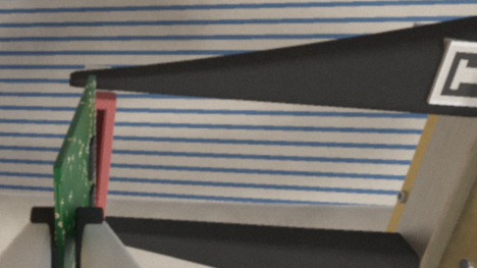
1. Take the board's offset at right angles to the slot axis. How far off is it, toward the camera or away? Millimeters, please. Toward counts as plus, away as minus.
+11.1 mm
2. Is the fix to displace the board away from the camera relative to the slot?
Yes
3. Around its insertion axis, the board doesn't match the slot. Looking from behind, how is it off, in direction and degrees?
Counter-clockwise by 5°
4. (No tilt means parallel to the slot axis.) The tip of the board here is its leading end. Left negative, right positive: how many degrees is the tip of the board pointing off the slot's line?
8°
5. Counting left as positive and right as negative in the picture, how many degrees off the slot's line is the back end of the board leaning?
8°
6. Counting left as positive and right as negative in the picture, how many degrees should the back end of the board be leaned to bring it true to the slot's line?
-8°
